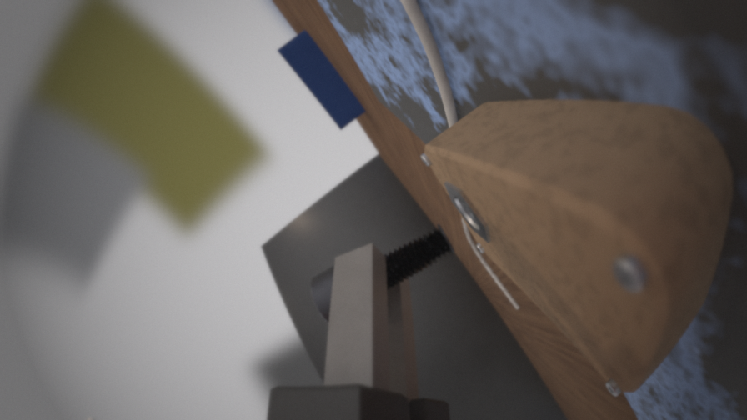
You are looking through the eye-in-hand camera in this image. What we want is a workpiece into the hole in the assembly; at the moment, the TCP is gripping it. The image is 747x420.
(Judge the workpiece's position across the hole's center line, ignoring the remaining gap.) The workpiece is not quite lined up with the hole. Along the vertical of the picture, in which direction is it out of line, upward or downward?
Downward

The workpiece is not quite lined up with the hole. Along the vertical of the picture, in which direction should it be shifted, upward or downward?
Upward

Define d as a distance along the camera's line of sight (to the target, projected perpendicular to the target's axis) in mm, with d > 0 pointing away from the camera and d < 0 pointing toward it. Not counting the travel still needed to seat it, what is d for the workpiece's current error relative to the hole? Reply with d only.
-4

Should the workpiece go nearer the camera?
No

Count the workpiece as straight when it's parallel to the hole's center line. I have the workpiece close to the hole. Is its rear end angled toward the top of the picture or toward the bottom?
Top
